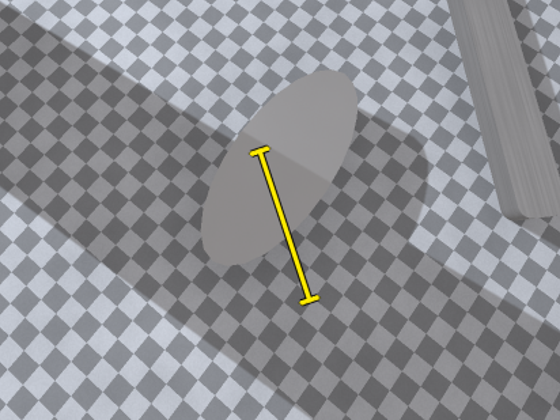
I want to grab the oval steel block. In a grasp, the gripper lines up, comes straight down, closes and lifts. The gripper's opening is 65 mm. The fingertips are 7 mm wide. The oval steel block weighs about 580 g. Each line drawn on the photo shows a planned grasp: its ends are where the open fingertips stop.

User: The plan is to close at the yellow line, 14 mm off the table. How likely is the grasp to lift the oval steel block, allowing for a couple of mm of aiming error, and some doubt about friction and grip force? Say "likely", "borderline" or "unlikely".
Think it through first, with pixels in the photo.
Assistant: Open fingertips: (259, 151) and (309, 300)
Way in: a finger hits the oval steel block at (266, 142).
Answer: unlikely
